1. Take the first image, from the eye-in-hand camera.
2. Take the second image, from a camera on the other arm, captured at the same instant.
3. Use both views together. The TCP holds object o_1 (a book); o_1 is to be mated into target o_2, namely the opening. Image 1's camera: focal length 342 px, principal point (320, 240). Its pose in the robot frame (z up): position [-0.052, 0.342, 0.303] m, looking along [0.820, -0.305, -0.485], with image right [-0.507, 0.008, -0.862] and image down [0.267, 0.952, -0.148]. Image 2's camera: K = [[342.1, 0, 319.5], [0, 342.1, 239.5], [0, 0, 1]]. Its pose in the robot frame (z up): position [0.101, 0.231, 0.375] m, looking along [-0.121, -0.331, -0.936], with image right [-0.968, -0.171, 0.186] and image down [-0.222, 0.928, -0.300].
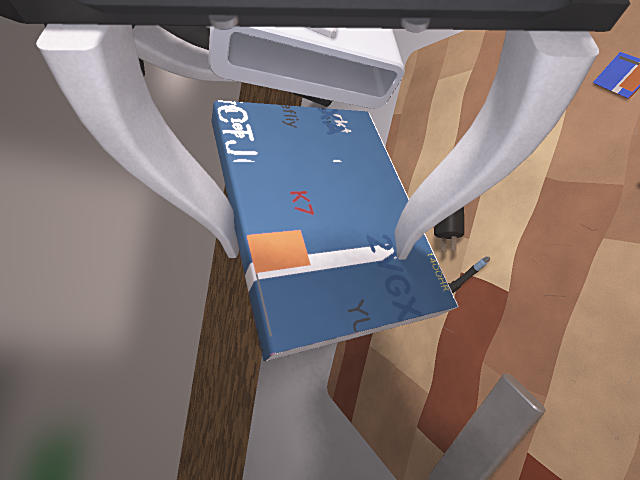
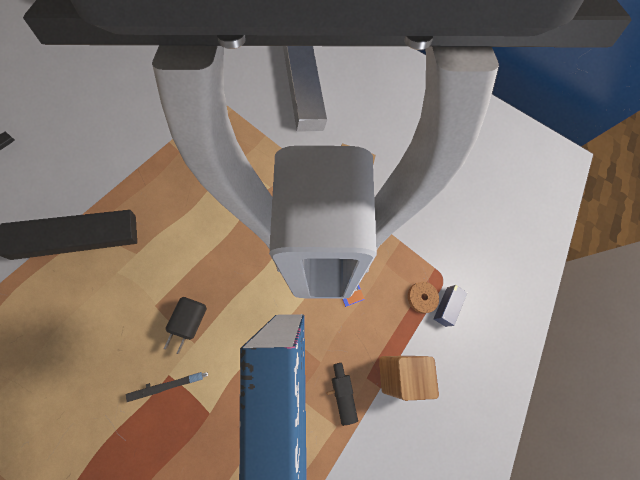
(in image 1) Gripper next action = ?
Swing the book's rear end 10° to the left and 3° toward the viewer, pivoting on its leading end. Move the book 14.6 mm to the right and 13.8 mm toward the viewer. Then push it straight in.
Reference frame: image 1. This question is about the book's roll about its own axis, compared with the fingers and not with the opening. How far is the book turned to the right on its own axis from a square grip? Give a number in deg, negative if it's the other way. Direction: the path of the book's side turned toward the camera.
+20
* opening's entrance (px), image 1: (316, 69)
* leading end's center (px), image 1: (295, 117)
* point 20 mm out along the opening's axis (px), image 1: (320, 95)
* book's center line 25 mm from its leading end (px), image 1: (308, 152)
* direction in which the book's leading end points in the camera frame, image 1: [-0.28, -0.88, 0.39]
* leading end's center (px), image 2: (282, 325)
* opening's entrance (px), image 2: (327, 284)
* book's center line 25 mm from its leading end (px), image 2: (282, 390)
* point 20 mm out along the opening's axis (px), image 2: (327, 330)
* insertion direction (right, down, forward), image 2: [0.01, -0.96, 0.29]
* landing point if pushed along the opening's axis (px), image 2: (284, 280)
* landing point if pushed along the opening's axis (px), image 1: (293, 93)
